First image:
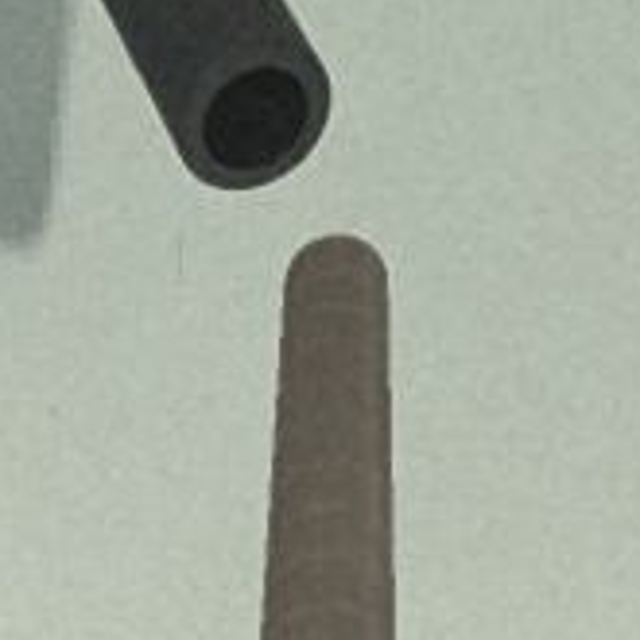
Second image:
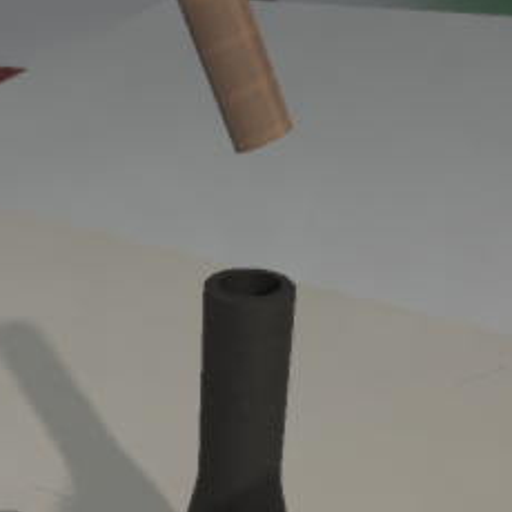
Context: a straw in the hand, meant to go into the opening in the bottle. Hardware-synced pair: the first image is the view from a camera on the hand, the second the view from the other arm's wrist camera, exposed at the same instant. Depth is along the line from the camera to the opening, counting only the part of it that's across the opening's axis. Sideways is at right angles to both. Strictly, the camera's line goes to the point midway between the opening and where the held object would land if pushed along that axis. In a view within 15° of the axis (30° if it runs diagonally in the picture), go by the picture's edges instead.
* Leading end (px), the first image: [336, 285]
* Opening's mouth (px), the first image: [255, 119]
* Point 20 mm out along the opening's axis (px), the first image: [334, 261]
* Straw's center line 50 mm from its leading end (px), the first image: [328, 617]
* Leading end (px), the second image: [264, 139]
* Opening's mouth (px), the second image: [250, 283]
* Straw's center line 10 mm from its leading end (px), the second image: [236, 63]
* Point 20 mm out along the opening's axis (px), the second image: [257, 142]
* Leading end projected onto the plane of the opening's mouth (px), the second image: [255, 287]
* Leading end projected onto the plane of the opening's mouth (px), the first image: [255, 137]

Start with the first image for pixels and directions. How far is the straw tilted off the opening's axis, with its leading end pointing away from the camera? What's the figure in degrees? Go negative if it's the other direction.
22.2

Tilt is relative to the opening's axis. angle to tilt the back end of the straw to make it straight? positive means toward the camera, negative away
-22.2°

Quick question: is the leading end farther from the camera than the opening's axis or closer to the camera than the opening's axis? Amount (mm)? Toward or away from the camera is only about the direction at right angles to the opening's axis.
Farther, 1.5 mm

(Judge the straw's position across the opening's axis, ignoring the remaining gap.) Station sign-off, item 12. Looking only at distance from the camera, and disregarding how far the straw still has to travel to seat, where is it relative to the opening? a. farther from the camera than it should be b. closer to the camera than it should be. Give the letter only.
a

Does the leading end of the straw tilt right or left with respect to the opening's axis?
Right

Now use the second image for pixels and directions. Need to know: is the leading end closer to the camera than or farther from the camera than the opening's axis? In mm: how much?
Closer, 1.5 mm

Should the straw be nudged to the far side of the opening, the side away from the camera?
Yes
